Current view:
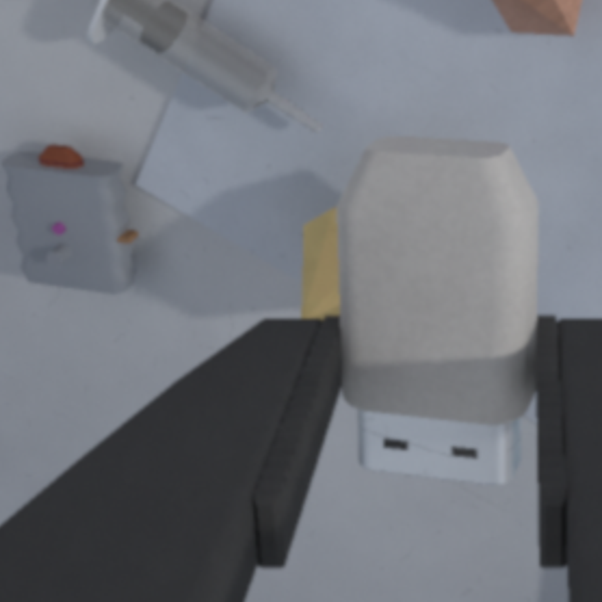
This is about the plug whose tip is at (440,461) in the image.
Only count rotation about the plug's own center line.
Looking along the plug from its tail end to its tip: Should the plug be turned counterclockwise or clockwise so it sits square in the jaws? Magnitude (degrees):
12.1° counterclockwise
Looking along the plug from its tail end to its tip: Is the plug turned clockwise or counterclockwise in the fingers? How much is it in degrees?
12.1° clockwise
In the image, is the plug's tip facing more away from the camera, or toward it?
away
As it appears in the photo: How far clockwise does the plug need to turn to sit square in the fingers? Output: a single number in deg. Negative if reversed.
-12.1
